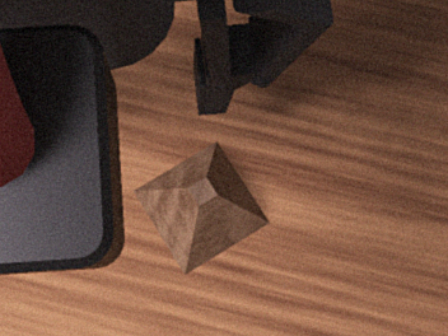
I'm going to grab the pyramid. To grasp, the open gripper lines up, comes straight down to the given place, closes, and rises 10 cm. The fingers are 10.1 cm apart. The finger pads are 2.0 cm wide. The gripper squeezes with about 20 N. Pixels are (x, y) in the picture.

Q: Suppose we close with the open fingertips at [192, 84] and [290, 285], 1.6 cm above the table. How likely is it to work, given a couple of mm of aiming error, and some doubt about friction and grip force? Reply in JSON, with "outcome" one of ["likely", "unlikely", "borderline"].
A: {"outcome": "borderline"}
